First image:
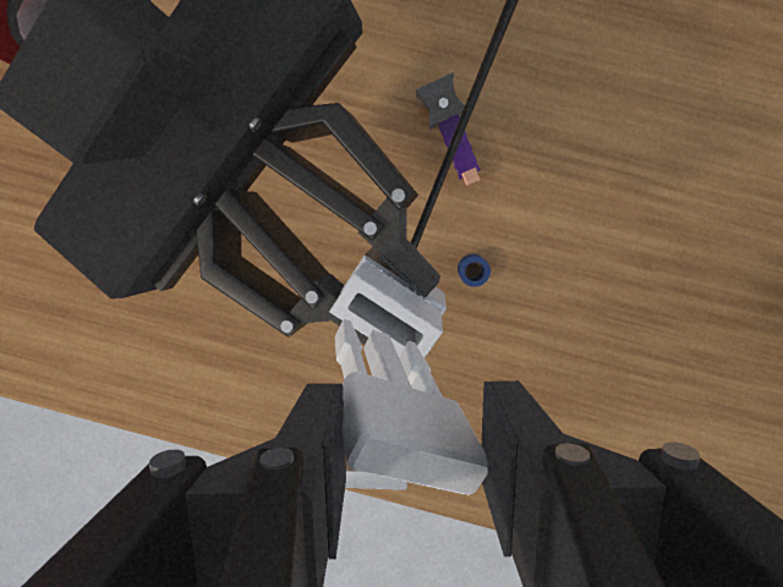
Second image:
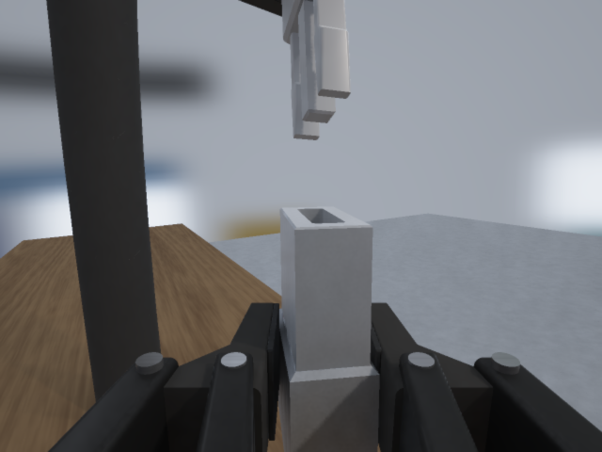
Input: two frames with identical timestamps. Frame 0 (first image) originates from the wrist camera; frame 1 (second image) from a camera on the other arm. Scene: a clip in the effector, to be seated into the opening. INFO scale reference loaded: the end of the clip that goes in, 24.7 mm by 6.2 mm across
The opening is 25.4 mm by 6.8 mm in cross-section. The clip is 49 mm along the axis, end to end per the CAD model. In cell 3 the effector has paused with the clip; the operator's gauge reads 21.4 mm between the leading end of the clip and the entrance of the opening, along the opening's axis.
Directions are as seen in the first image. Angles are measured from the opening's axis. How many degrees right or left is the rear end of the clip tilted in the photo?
20° right.

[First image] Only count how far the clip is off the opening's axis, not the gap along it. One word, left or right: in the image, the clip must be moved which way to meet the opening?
right

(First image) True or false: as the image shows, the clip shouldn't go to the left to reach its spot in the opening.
True

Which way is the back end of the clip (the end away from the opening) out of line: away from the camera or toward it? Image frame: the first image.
Away from the camera

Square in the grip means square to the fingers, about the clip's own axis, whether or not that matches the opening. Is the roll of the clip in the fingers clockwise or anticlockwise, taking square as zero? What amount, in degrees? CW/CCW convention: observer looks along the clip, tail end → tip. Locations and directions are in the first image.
clockwise, 27 degrees

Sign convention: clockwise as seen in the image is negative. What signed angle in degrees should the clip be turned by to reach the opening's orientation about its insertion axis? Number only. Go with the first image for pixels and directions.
-8

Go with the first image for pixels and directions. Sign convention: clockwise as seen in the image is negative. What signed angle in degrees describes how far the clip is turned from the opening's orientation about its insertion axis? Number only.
8
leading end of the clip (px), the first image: (376, 340)
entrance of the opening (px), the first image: (385, 322)
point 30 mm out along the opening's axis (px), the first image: (375, 352)
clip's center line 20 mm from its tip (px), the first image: (391, 381)
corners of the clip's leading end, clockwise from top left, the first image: (343, 318), (415, 343), (406, 361), (334, 338)
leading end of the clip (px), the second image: (318, 118)
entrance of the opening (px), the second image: (318, 214)
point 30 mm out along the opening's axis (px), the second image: (317, 77)
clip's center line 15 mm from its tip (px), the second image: (315, 56)
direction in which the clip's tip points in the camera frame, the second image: [0.03, 0.98, -0.20]
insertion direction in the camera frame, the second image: [0.01, 0.99, 0.16]
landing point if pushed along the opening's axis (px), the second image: (318, 215)
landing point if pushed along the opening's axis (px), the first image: (383, 320)

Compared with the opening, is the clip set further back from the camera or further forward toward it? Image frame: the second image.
Further forward

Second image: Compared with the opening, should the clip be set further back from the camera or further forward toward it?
Further back
